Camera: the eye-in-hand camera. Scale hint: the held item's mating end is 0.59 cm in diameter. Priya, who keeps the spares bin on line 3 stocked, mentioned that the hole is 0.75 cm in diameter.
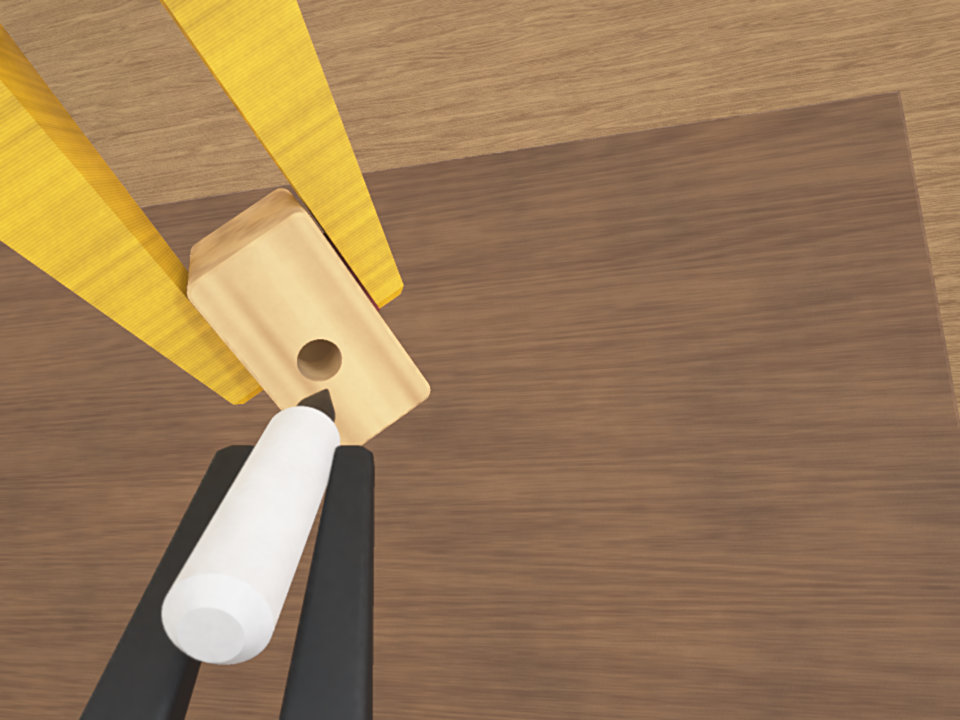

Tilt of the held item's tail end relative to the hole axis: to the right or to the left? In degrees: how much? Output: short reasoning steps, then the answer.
Tip at [326, 391]
50 mm back along its center line: [228, 597]
If it were straight, that would be at [399, 574]
The difference has a component of 168.2 px to the left
At about 10.96 px/mm, that's 168.2 / 10.96 = 15.3 mm
Its tail end leans asin(15.3 / 50) = 18° that way, so its tip points to the right
=> Left, 18°
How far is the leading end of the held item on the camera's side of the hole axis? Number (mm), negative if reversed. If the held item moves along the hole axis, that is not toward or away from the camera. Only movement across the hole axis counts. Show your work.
Tip at [326, 391], hole at [319, 360]
Gap along the axis ≈ 11.0 mm
Pushed straight in, it lands at [317, 367]
Its miss has a component of 5.9 px further from the camera
Scale that way ≈ 5.64 px/mm
Offset = 5.9 / 5.64 = 1.0 mm
=> -1.0
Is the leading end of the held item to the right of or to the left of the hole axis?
Left
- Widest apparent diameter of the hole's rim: 46 px
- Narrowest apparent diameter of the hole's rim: 42 px
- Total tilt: 18°
